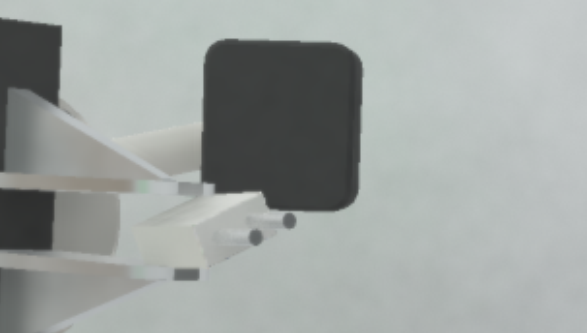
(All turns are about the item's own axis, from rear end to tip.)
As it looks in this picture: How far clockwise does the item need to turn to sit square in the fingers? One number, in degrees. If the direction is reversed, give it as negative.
24.5
